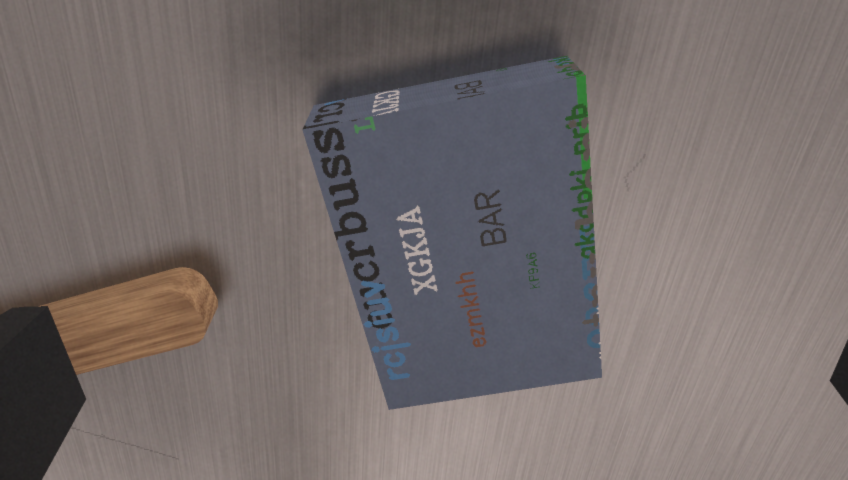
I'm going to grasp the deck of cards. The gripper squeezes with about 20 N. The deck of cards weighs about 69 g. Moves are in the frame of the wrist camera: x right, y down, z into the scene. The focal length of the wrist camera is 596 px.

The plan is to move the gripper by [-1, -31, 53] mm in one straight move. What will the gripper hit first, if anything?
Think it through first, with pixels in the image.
Path of the gripper's tip: [460, 345] to [441, 167]
Height above the table: 76 mm to 15 mm
Nothing is in the way.
Answer: Nothing

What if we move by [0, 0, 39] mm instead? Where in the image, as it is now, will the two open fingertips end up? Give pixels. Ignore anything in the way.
[183, 317] and [712, 305]

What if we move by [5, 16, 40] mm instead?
[212, 397] and [735, 384]

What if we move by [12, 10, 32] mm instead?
[231, 375] and [791, 361]
